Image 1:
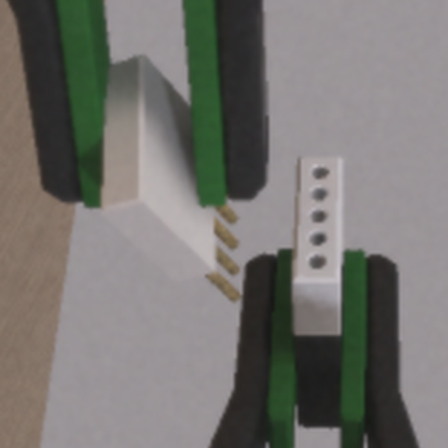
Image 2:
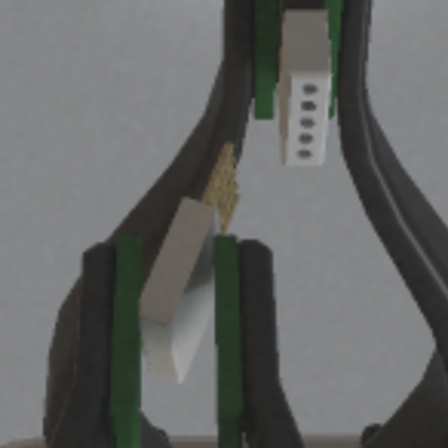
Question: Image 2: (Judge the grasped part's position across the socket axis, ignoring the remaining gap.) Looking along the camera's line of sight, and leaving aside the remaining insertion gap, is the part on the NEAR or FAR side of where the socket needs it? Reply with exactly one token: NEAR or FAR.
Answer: FAR

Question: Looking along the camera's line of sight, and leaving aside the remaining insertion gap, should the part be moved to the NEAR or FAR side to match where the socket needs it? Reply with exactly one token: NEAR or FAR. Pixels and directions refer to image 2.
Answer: NEAR

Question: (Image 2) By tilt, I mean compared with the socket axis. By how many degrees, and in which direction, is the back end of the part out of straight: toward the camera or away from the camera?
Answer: 8°, away from the camera

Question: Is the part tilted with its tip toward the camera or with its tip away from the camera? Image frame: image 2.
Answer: It's tilted 8° with its tip toward the camera.

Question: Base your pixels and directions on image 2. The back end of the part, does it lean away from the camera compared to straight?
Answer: Yes

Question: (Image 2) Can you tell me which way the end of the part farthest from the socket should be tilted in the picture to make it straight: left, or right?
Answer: Right

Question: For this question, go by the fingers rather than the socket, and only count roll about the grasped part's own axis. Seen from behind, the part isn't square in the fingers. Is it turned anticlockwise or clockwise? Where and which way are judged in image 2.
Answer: anticlockwise

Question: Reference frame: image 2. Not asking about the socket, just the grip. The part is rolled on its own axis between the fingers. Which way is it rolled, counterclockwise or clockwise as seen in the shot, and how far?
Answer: Counterclockwise, 4°

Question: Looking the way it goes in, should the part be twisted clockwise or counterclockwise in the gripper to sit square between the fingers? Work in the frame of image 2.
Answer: It should be twisted clockwise in the gripper.

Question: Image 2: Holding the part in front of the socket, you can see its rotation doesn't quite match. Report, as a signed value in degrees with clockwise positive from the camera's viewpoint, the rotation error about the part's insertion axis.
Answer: -3 degrees

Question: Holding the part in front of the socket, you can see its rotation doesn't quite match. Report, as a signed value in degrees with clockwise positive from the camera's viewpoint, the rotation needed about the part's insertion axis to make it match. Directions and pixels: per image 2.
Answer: +3 degrees

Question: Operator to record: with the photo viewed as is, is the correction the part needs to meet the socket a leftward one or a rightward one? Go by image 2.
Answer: Rightward

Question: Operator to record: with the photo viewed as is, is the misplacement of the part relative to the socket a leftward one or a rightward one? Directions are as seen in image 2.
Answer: Leftward

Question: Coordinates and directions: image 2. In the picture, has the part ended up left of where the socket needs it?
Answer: Yes
